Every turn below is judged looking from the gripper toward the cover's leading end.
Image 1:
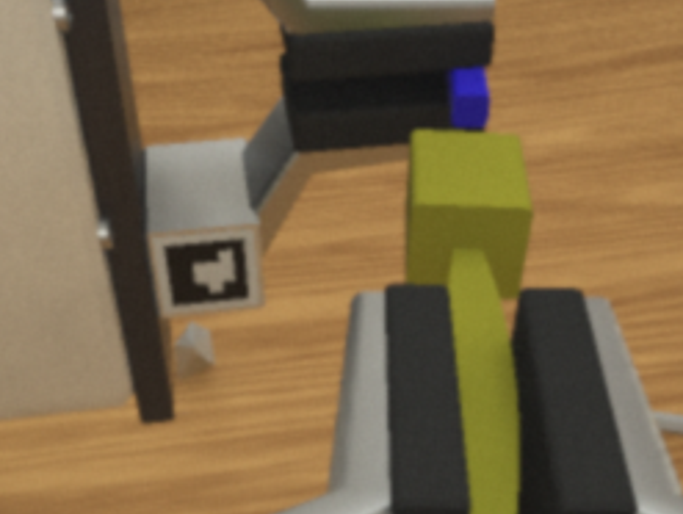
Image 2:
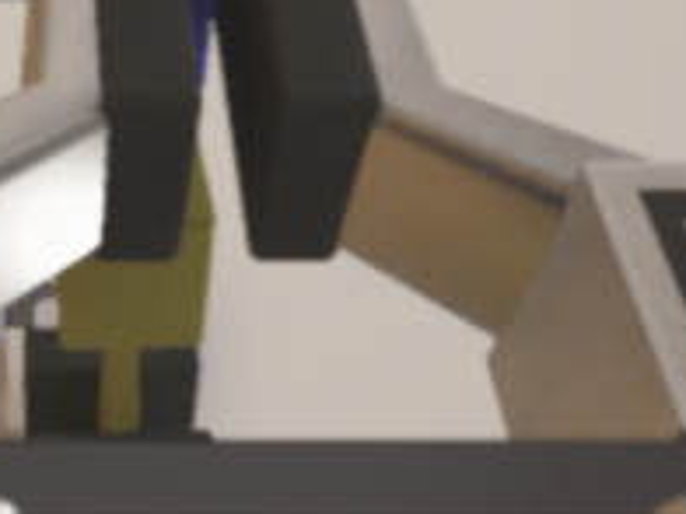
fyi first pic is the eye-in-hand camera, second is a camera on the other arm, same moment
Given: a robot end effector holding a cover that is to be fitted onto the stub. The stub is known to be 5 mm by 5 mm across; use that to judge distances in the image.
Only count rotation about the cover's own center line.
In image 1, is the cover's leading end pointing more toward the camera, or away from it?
Away
